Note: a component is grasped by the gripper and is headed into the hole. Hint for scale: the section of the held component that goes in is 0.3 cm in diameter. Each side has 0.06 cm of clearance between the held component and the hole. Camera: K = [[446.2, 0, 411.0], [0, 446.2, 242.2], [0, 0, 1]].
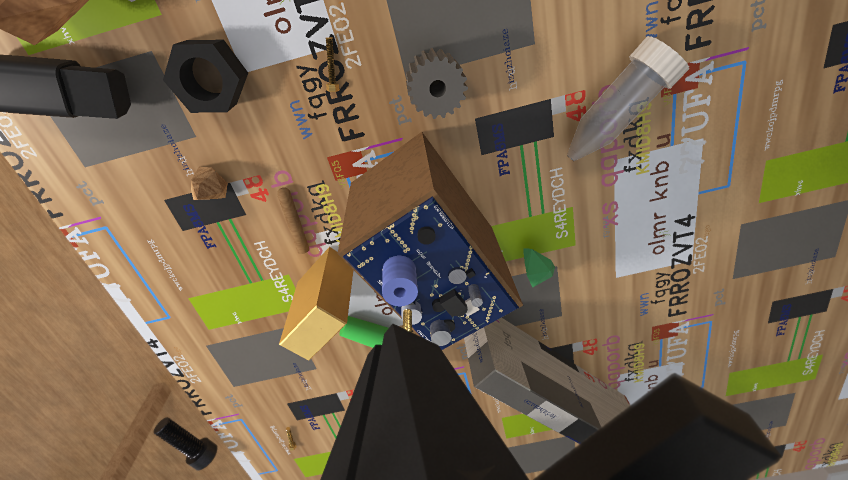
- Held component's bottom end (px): (407, 312)
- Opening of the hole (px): (399, 292)
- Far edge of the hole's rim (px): (400, 297)
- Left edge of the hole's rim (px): (393, 292)
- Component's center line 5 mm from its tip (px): (407, 322)
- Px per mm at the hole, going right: 3.0
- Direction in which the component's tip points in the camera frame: [0.00, -0.51, 0.86]
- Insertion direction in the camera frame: [-0.04, -0.51, 0.86]
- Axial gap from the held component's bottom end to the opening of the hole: 8.3 mm
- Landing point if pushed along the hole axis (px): (406, 296)

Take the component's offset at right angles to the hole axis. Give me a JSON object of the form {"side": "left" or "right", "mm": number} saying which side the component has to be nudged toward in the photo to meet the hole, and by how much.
{"side": "left", "mm": 2.2}

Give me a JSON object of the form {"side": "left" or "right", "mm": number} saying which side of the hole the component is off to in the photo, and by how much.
{"side": "right", "mm": 2.2}

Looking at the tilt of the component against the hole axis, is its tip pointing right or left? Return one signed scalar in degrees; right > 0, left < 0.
2
